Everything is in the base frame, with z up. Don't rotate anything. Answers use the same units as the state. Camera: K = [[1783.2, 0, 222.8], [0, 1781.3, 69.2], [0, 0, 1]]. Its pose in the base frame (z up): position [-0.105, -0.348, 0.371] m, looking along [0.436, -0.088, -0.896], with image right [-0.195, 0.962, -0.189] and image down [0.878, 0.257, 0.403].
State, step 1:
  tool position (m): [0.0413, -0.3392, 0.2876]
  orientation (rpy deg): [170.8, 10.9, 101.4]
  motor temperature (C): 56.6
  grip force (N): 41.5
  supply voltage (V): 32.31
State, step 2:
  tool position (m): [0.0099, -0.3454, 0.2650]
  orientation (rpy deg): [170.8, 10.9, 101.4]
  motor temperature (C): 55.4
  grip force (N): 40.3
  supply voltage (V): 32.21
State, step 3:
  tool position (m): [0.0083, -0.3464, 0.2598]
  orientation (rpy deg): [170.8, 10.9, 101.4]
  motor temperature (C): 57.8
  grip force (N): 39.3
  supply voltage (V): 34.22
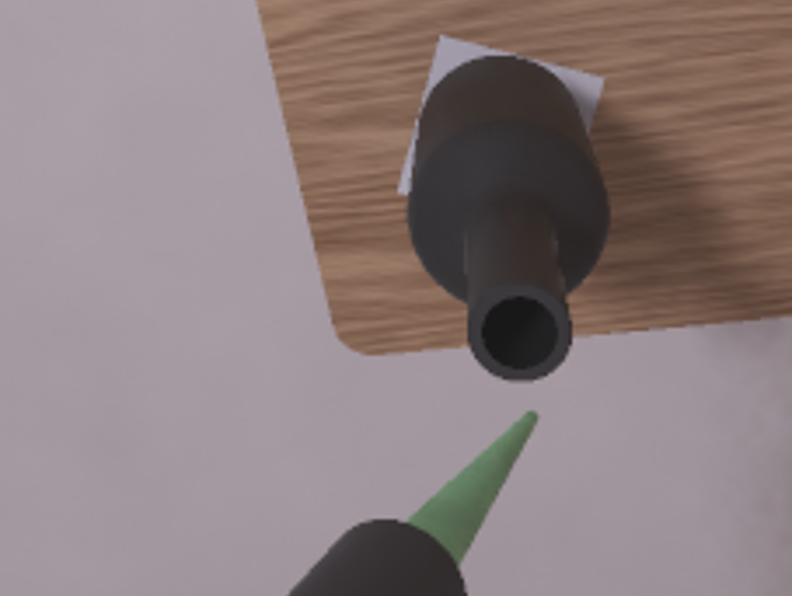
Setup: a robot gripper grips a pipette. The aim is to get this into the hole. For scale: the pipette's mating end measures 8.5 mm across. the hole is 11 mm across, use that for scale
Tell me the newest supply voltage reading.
34.22 V
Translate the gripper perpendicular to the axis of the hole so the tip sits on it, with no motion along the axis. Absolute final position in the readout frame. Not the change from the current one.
[0.0090, -0.3467, 0.2600]
